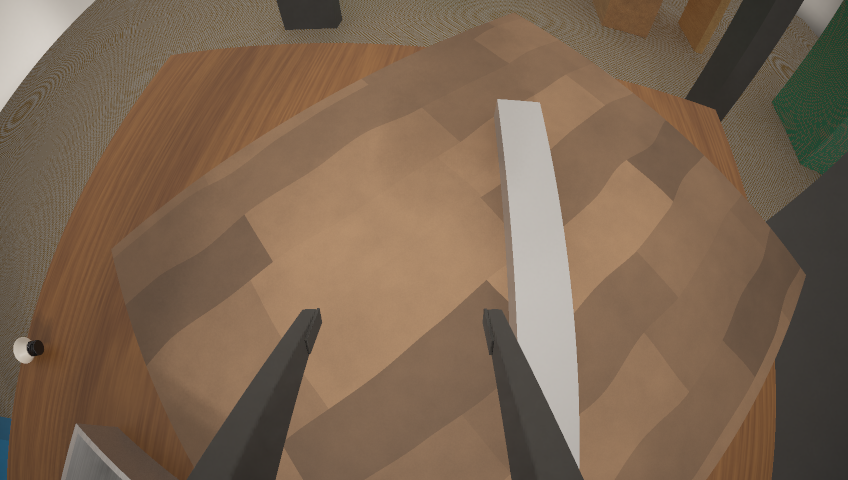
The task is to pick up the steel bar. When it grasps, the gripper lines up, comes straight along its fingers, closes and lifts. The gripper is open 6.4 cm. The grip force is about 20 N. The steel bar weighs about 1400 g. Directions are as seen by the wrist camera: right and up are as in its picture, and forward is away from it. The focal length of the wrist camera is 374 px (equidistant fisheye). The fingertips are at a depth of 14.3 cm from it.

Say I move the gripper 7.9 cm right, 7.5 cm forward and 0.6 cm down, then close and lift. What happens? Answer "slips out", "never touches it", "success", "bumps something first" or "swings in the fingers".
swings in the fingers

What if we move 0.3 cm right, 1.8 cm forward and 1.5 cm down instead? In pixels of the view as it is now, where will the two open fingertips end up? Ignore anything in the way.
(339, 341) and (483, 341)

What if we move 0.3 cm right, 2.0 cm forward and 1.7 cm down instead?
(341, 343) and (482, 343)

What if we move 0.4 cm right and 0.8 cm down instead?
(330, 336) and (492, 336)

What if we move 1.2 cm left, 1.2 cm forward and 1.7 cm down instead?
(304, 345) and (449, 347)

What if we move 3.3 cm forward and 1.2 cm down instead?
(340, 325) and (471, 325)

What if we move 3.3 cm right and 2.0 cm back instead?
(401, 329) and (582, 322)

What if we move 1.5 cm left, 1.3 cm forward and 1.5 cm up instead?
(294, 275) and (442, 275)

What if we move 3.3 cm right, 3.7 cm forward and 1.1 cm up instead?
(408, 279) and (537, 277)
